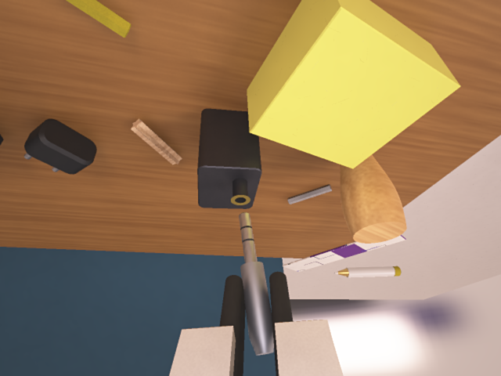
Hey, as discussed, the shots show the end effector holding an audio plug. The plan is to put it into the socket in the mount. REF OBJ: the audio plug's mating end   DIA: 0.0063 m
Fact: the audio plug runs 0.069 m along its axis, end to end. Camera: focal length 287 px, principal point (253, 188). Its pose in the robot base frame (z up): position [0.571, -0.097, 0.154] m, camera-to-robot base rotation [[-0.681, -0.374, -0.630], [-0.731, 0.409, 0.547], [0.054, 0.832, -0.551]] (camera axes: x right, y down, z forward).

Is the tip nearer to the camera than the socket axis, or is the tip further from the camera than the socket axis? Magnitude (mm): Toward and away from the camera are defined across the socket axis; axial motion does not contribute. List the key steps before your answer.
Tip at (244, 214), socket at (240, 200)
Gap along the axis ≈ 13.4 mm
Pushed straight in, it lands at (243, 194)
Its miss has a component of 6.1 px nearer to the camera
Scale that way ≈ 0.89 px/mm
Offset = 6.1 / 0.89 = 6.9 mm
Final answer: 6.9 mm nearer

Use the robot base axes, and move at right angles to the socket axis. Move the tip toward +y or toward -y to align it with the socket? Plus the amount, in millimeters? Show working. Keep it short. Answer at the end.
Move to the right ≈ -1.7 mm, along [-0.69, -0.72, 0.00]
Move further from the camera ≈ 6.8 mm, along [-0.72, 0.69, 0.00]
y: -1.7 × -0.72 + 6.8 × 0.69 = 5.9 mm
Final answer: 5.9 mm +y

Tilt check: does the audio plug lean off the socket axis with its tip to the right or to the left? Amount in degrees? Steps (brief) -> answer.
Tip at (244, 214)
50 mm back along its center line: (257, 307)
If it were straight, that would be at (247, 308)
The difference has a component of 10.2 px to the right
At about 2.15 px/mm, that's 10.2 / 2.15 = 4.7 mm
Its back end leans asin(4.7 / 50) = 5° that way, so its tip points to the left
Final answer: 5° left

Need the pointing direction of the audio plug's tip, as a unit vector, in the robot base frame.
[0.06, 0.08, -1.00]

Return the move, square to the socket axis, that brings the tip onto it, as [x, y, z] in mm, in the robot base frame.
[-3.7, 6.0, 0.0]

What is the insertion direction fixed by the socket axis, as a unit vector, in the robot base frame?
[0.00, 0.00, -1.00]

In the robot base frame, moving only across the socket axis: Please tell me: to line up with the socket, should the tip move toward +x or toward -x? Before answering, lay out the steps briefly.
Move to the right ≈ -1.7 mm, along [-0.69, -0.72, 0.00]
Move further from the camera ≈ 6.8 mm, along [-0.72, 0.69, 0.00]
x: -1.7 × -0.69 + 6.8 × -0.72 = -3.7 mm
Final answer: -x

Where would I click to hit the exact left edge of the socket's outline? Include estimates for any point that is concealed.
(234, 200)

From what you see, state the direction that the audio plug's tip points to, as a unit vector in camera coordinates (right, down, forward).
[-0.15, -0.82, 0.56]
